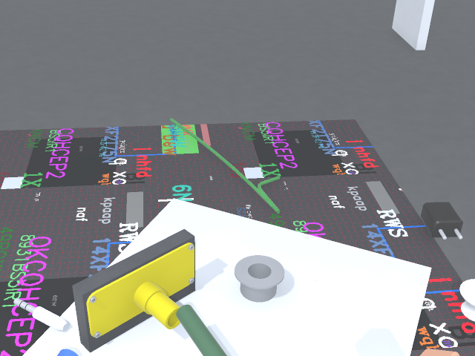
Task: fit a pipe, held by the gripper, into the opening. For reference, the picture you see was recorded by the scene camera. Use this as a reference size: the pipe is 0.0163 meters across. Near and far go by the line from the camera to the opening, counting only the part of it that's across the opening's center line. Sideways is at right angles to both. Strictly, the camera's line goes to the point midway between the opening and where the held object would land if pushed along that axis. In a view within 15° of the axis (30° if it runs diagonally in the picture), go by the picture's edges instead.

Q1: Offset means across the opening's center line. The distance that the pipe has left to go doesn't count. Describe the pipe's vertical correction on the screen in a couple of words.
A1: Move it down

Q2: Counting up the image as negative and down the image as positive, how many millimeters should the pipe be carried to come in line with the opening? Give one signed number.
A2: +10 mm

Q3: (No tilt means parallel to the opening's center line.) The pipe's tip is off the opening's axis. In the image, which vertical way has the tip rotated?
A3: Up

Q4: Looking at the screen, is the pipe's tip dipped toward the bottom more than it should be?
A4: No

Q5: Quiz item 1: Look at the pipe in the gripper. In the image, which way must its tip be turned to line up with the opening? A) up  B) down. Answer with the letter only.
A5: B

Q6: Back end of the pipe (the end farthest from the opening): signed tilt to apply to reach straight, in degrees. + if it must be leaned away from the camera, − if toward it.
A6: 8°
